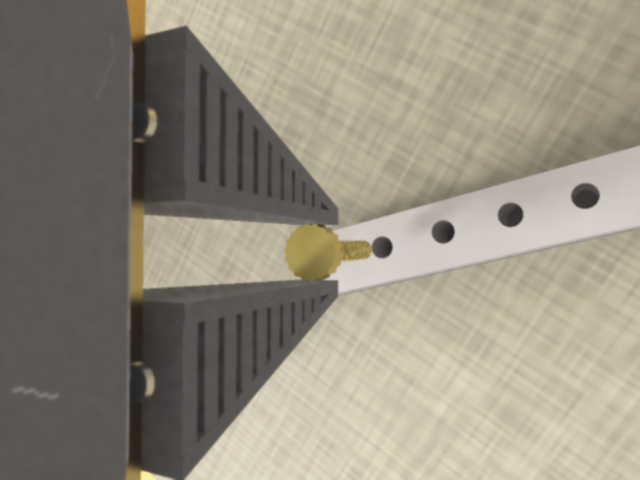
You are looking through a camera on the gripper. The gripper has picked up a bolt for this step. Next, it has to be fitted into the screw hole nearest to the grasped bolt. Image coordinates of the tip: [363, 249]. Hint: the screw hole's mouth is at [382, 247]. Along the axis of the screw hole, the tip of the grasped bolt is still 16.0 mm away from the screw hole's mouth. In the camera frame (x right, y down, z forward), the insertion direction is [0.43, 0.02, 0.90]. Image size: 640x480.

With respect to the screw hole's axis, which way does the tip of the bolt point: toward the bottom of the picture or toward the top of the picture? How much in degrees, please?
1° up
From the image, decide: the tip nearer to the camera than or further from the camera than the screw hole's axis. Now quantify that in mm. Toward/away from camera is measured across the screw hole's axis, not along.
0.2 mm further
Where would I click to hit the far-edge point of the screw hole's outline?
[371, 247]
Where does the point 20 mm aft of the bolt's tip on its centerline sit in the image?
[335, 251]
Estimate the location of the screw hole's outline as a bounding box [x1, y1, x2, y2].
[371, 236, 392, 258]
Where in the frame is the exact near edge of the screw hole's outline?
[392, 247]
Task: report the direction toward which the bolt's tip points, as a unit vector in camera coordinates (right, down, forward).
[0.43, -0.01, 0.90]
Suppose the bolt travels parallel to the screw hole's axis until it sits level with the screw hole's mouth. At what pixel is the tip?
[381, 250]
